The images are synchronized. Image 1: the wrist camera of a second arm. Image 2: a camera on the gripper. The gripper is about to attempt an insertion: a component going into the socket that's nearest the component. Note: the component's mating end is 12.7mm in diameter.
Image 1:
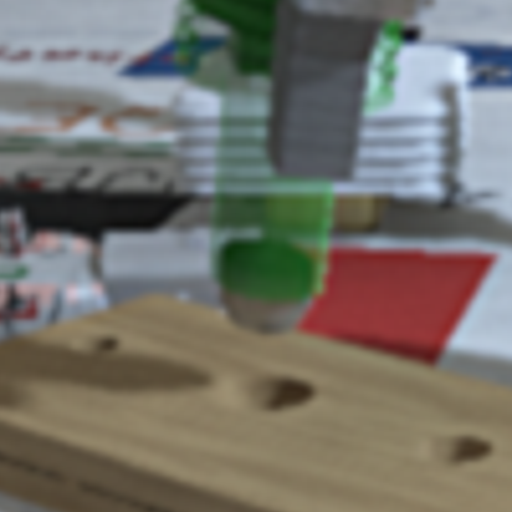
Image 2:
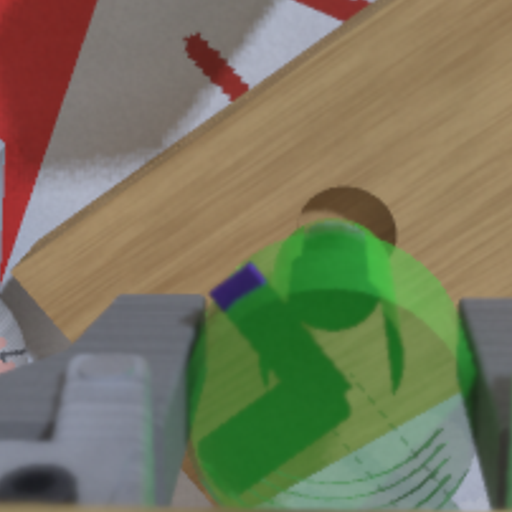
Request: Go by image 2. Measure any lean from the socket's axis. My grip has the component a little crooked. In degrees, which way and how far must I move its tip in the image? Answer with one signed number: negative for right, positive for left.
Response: -5°

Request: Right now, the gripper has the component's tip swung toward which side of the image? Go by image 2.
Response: Left

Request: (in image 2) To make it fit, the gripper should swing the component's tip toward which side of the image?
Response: Right

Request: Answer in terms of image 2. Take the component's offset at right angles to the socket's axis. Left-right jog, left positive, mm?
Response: -0.9 mm

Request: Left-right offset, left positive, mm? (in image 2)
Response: 0.9 mm

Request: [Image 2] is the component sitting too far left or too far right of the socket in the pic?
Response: too far left

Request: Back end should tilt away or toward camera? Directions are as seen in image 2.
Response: away

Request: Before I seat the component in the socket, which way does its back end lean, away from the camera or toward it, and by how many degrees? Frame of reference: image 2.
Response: Toward the camera, by 10 degrees.

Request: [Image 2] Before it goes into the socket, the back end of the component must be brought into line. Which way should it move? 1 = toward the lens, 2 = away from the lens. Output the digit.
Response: 2
